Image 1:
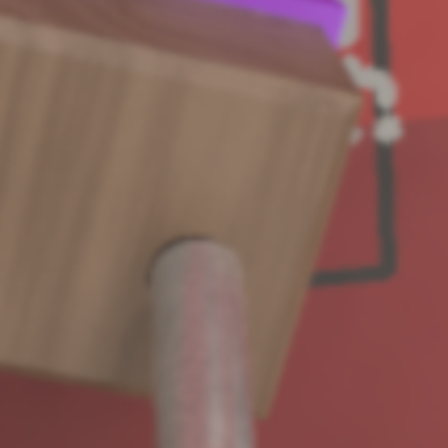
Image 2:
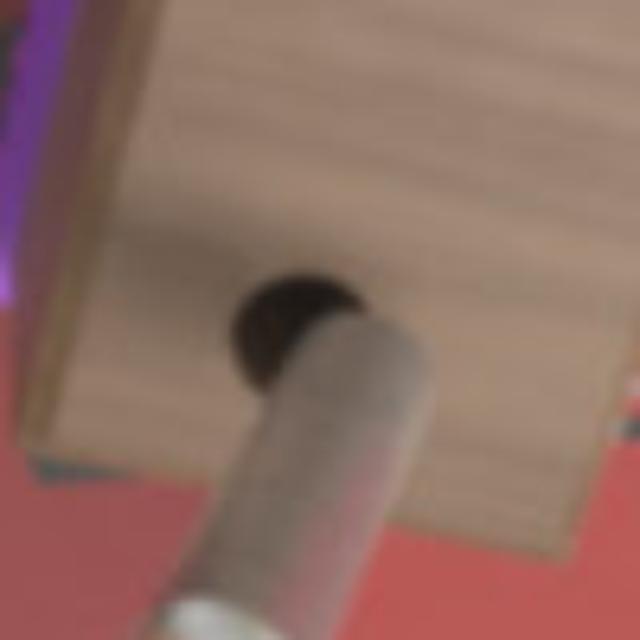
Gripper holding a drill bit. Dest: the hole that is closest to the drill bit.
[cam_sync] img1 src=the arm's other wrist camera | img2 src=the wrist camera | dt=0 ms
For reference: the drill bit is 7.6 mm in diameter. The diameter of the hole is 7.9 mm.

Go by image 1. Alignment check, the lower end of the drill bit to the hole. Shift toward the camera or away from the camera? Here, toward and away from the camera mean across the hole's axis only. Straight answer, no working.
Away
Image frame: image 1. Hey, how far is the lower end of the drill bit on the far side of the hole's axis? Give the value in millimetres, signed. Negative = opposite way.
-2.7
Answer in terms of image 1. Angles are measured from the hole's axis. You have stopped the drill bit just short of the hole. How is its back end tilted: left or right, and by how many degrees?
Left, 6°
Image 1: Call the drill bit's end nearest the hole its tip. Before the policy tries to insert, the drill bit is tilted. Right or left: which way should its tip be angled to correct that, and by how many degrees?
Left, 6 degrees
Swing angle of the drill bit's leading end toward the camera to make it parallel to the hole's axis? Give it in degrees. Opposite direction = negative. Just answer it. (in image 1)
-17
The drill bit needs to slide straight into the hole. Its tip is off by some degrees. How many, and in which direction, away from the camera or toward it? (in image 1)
17 degrees, toward the camera.
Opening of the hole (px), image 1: x=192, y=277
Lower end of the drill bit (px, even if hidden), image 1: x=196, y=268
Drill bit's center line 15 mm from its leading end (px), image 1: x=202, y=393
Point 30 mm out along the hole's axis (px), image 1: x=227, y=439
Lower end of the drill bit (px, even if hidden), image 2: x=364, y=376
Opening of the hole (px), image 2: x=302, y=340
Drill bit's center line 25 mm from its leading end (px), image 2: x=260, y=587
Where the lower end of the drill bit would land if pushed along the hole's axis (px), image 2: x=354, y=338
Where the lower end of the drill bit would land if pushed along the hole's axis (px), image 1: x=191, y=248
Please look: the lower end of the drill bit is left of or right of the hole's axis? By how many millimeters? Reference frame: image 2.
Right, 2.7 mm
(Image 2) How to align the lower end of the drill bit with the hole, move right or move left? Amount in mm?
Left, 2.7 mm
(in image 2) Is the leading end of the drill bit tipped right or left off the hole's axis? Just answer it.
Right
